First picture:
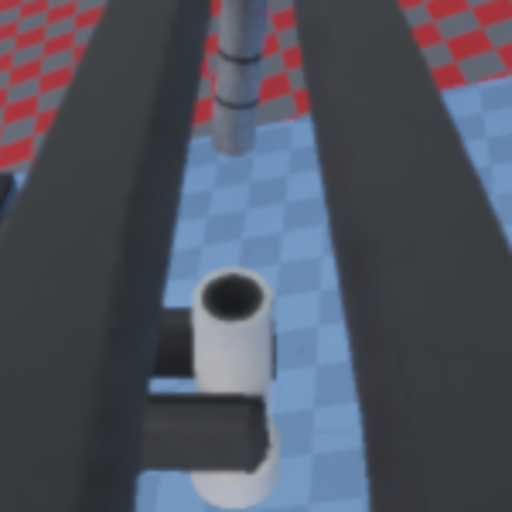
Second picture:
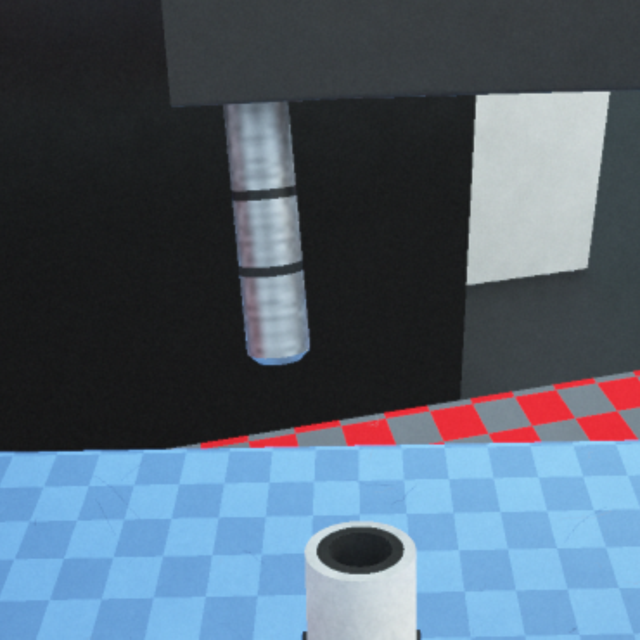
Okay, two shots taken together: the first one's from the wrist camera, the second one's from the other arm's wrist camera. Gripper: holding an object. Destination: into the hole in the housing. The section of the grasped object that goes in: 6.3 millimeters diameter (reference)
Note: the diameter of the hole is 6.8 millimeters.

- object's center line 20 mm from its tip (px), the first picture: [242, 30]
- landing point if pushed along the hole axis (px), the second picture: [285, 554]
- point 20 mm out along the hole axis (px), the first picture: [231, 194]

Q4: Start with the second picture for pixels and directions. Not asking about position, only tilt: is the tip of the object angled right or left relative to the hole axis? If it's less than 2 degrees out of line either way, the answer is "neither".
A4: right
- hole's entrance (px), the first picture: [232, 297]

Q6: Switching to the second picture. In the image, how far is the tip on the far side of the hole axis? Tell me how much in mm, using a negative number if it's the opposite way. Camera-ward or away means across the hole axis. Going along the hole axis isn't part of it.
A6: -0.3
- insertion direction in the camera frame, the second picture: [0.01, 0.98, 0.19]

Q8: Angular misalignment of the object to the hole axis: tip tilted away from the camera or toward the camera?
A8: toward

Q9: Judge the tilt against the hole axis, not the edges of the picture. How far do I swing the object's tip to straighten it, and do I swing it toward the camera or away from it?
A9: 4°, away from the camera
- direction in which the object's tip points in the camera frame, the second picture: [0.08, 0.99, 0.12]
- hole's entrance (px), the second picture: [360, 549]
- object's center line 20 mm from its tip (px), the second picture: [261, 162]
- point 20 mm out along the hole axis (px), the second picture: [357, 371]
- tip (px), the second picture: [279, 359]
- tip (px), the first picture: [232, 148]
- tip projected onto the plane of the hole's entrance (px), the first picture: [234, 257]

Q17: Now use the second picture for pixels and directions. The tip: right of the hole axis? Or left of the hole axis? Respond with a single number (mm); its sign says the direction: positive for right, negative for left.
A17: -7.9

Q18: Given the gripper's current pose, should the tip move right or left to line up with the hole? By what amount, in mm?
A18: right, 7.9 mm

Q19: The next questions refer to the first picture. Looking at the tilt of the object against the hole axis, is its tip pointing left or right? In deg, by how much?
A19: left, 5 degrees

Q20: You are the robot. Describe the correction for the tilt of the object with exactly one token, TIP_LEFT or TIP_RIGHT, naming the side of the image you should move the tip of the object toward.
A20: TIP_RIGHT
